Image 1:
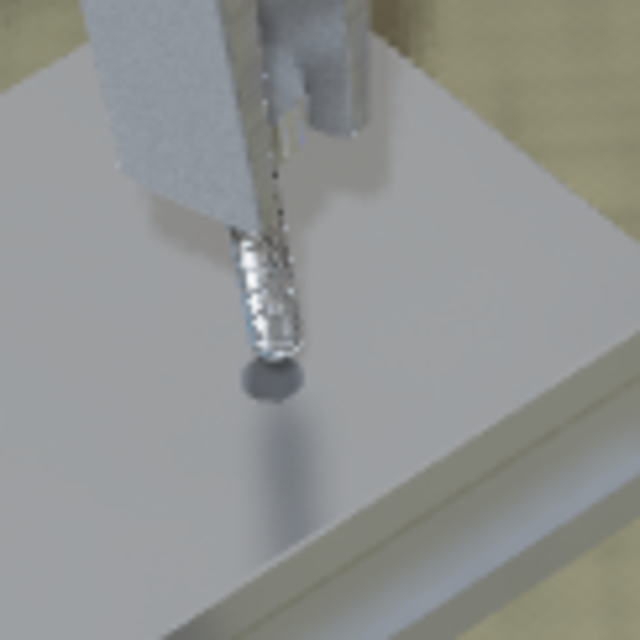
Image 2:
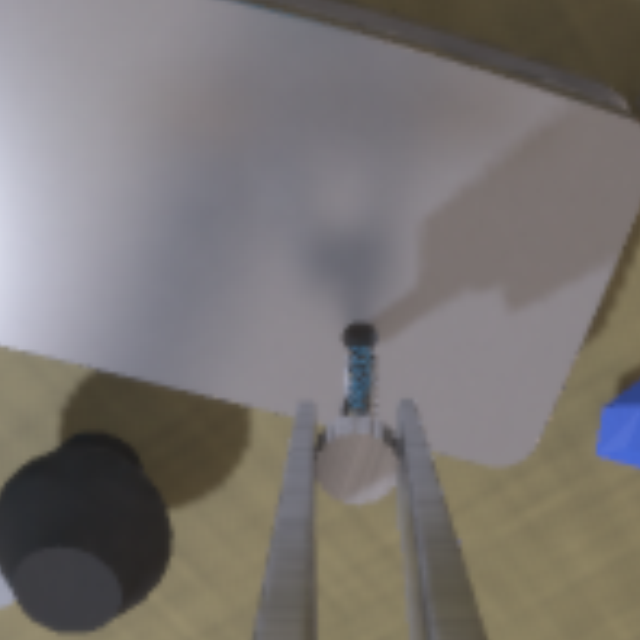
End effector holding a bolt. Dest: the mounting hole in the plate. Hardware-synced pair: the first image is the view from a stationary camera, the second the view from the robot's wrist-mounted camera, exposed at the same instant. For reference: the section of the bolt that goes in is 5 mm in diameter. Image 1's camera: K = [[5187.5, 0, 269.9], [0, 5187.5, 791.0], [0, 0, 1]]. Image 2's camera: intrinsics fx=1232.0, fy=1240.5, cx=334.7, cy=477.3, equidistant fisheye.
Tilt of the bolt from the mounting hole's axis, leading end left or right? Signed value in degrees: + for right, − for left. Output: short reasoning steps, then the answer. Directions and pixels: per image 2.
Leading end at (360, 359)
30 mm back along its center line: (357, 460)
If it were straight, that would be at (367, 461)
The difference has a component of 10.5 px left
At about 7.19 px/mm, that's 10.5 / 7.19 = 1.5 mm
Its tail end leans asin(1.5 / 30) = 3° that way, so its leading end points right
Final answer: 3
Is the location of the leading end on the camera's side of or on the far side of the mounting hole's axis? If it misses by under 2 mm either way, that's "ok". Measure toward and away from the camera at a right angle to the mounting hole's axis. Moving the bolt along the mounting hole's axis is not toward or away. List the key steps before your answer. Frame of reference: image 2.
Image 2: leading end at (360, 359), mounting hole at (360, 337)
Image 1: leading end at (276, 340), mounting hole at (272, 378)
Let g be the gap along the axis, d the offset away from image 2's camera, and s the offset to the right in image 2
s ≈ -0.1 mm
In image 2 it looks 3.4 mm out along the axis: 0.46 g + 0.89 d = 3.4
In image 1 it looks 3.4 mm out along the axis: 0.69 g - 0.42 d + 0.58 s = 3.4
Solving: g = 5.6 mm, d = 0.9 mm
Final answer: ok
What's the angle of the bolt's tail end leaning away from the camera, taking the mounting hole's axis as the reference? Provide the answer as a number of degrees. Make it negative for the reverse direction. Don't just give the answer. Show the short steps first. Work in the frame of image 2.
Leading end at (360, 359)
30 mm back along its center line: (357, 460)
If it were straight, that would be at (367, 461)
The difference has a component of 1.4 px towards the camera
At about 6.08 px/mm, that's 1.4 / 6.08 = 0.2 mm
Its tail end leans asin(0.2 / 30) = 0° that way
Final answer: 0
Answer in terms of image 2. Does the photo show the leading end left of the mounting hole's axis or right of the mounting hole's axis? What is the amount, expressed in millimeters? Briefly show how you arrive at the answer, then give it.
Leading end at (360, 359), mounting hole at (360, 337)
Gap along the axis ≈ 5.5 mm
Pushed straight in, it lands at (359, 343)
Its miss has a component of 0.6 px left
Scale that way ≈ 6.11 px/mm
Offset = 0.6 / 6.11 = 0.1 mm
Final answer: left, 0.1 mm
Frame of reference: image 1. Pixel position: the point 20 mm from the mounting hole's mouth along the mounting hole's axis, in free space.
(253, 221)
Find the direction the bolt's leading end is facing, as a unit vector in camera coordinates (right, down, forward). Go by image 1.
[0.11, 0.60, 0.79]
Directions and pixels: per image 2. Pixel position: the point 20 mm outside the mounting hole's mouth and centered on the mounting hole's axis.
(364, 399)
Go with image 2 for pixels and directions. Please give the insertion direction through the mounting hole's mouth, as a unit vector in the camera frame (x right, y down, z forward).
[-0.01, -0.55, 0.83]
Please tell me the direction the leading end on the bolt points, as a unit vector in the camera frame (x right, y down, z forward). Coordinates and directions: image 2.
[0.04, -0.55, 0.83]
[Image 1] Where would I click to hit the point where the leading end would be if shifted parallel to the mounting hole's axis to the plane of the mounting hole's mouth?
(281, 382)
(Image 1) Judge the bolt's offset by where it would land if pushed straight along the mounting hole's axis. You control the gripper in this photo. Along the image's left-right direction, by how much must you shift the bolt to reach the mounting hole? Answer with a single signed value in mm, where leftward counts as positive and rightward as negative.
+0.7 mm
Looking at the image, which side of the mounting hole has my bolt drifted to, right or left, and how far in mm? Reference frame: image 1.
Right, 0.7 mm
